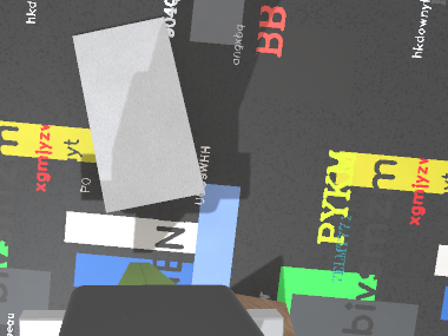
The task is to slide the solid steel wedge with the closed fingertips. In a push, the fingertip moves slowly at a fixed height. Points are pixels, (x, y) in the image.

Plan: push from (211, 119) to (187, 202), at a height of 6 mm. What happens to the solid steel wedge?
It slides, and turns clockwise by about 15° (seen from above).

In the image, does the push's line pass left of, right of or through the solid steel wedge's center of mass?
Right of it

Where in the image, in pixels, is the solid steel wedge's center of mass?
(140, 133)

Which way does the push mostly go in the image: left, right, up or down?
down
